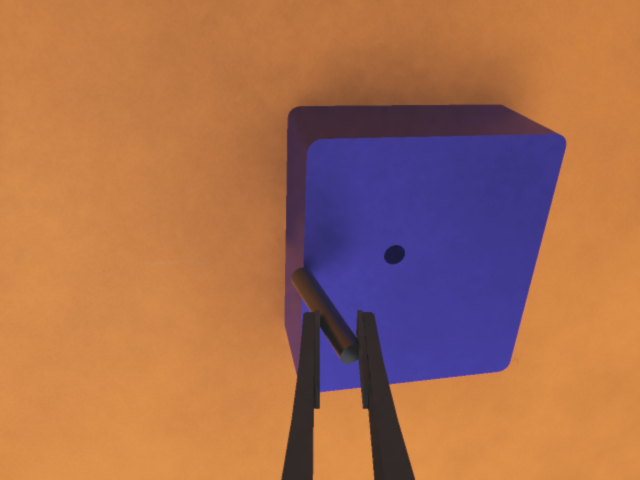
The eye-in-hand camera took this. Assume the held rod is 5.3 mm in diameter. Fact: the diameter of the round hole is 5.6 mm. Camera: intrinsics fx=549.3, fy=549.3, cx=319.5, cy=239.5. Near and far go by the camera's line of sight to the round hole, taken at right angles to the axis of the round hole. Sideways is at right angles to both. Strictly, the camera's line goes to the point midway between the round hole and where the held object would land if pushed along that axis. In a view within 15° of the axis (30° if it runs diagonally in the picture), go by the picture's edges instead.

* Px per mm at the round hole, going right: 4.0
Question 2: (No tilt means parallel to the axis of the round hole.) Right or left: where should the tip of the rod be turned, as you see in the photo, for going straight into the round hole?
right
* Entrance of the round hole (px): (394, 254)
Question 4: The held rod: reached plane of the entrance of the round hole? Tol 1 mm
Yes
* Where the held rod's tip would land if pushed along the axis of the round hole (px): (300, 274)
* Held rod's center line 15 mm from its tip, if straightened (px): (312, 311)
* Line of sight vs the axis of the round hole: 35°
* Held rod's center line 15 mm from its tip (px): (325, 313)
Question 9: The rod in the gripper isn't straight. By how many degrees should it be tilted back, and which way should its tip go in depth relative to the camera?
9°, tip away from the camera
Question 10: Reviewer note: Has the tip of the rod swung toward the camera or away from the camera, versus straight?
The tip has swung 9° toward the camera.
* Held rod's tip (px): (301, 276)
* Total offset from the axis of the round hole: 24 mm
